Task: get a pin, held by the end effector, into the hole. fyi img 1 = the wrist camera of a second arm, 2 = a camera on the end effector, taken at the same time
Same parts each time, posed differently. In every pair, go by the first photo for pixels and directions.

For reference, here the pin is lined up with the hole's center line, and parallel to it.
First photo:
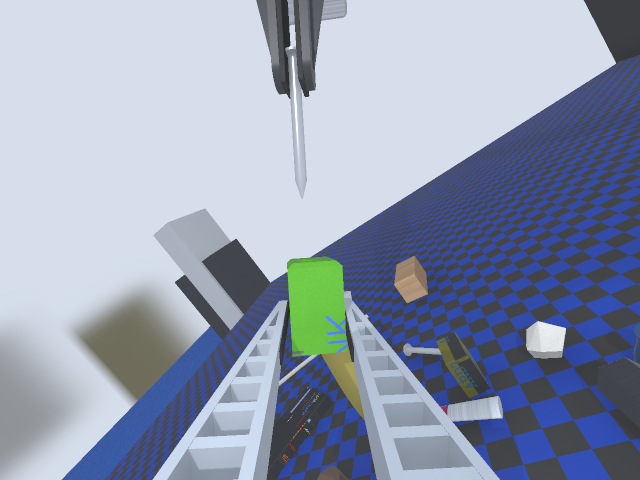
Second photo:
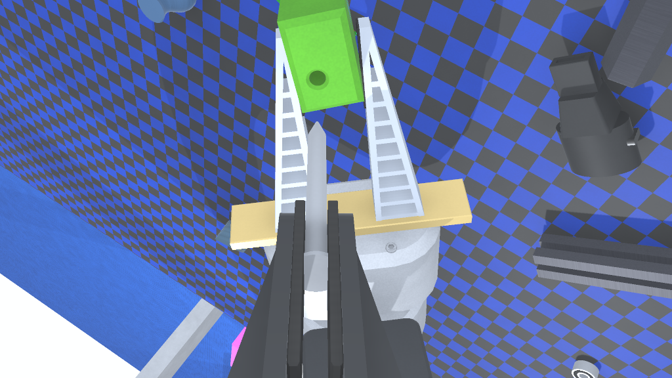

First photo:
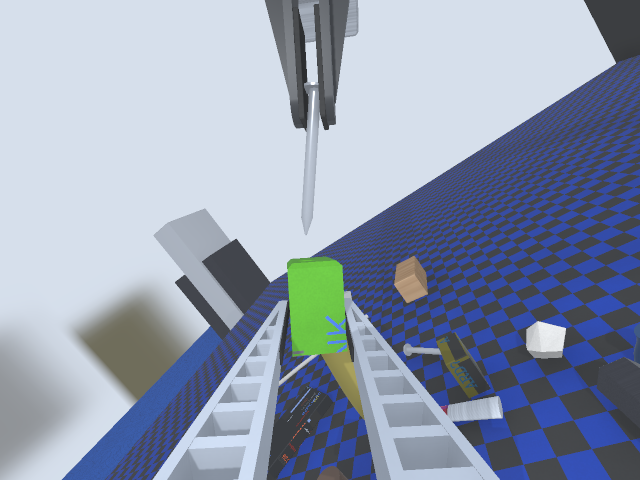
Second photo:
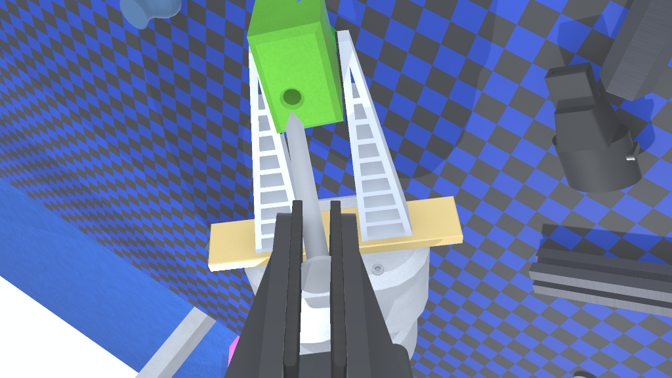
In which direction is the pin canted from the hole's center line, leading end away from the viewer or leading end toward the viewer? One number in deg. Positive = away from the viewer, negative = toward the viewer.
+6

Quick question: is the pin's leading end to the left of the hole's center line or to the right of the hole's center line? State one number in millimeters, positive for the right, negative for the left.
+1

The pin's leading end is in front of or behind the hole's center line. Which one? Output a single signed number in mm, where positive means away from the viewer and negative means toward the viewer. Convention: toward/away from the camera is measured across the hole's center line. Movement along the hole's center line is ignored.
+1

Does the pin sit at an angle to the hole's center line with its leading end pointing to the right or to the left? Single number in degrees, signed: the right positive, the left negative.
-7

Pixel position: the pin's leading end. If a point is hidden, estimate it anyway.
[305, 235]

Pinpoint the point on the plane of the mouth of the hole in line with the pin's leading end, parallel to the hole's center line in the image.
[307, 260]

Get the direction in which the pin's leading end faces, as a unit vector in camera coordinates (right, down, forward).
[-0.07, 0.99, 0.10]
